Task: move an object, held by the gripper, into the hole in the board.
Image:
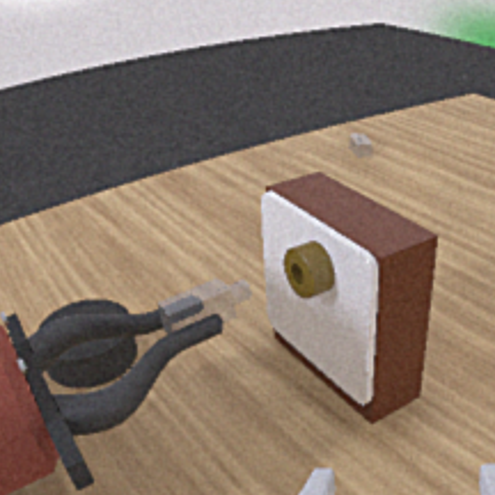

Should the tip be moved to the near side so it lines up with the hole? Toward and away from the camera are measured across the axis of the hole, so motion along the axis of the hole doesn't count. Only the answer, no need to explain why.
yes

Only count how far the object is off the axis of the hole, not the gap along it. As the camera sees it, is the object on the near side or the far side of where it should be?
the far side
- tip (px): (247, 289)
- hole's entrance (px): (297, 274)
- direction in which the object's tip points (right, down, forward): [0.75, -0.34, 0.56]
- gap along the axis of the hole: 12.4 mm
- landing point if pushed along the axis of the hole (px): (275, 278)
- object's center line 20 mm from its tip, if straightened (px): (199, 307)
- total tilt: 3°
